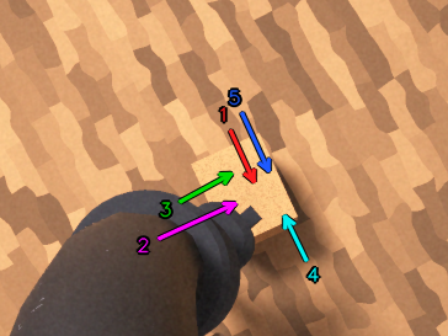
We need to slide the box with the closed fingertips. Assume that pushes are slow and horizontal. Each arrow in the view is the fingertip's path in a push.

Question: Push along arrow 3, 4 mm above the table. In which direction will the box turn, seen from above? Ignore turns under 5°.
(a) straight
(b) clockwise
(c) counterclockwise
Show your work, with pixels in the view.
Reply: The push goes from (180, 201) to (230, 174).
In the view, it goes mostly right.
The center of mass is at (247, 196). Projected to the push's height, it's at (249, 202).
The push's line passes above the center of mass.
Pushing right, above the center of mass, turns it clockwise.
Answer: b
